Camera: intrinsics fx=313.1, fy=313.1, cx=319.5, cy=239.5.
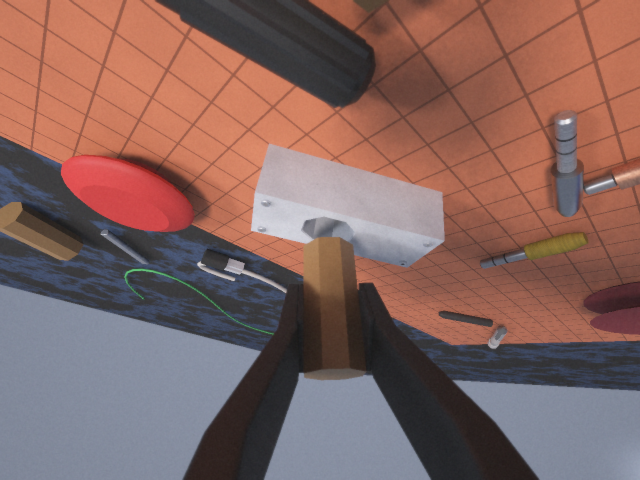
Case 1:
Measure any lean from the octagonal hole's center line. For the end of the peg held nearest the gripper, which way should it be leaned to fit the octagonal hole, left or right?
left
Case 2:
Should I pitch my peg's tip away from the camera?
No.
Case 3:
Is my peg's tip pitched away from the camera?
Yes.
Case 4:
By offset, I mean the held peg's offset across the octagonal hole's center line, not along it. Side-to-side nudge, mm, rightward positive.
-1.3 mm
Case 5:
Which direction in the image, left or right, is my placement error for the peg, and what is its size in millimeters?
Right, 1.3 mm
